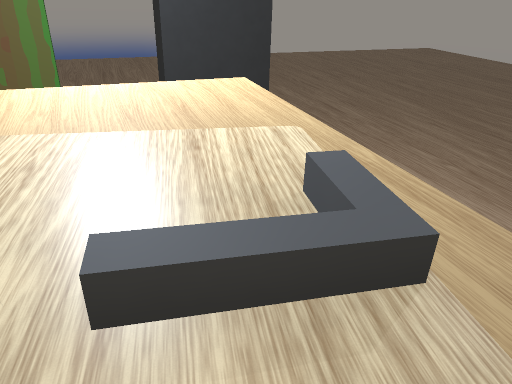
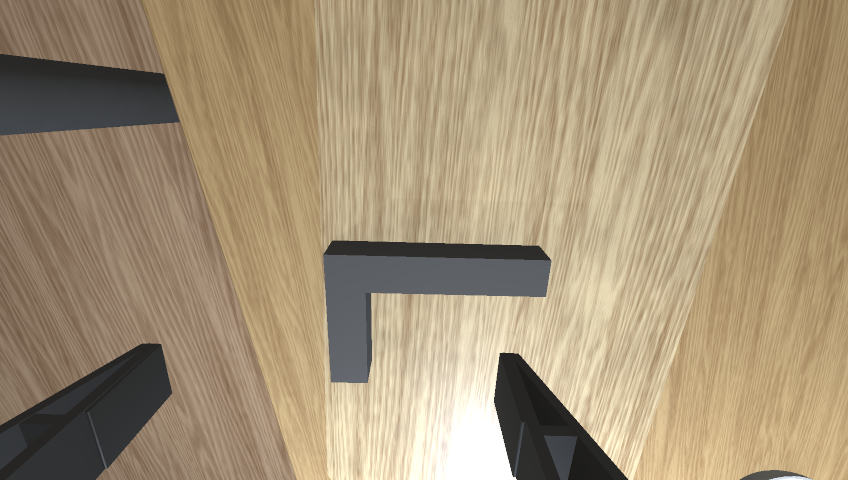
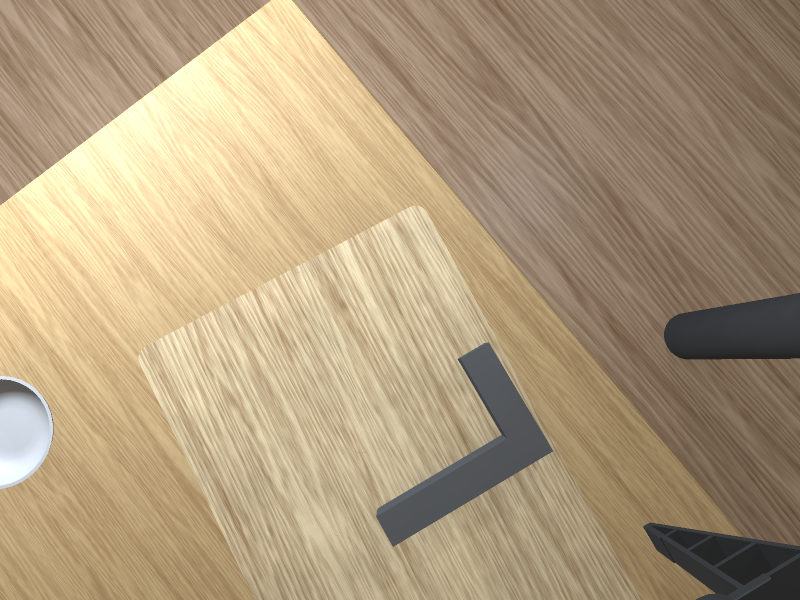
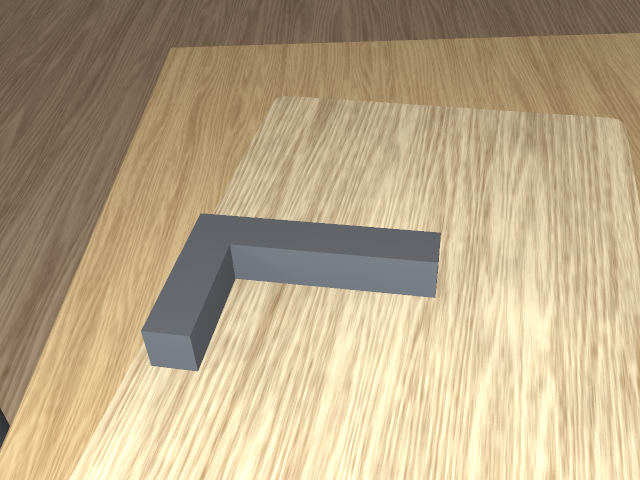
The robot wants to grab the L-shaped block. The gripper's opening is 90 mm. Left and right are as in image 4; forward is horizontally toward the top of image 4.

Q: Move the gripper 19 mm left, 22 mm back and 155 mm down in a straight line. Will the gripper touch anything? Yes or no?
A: No
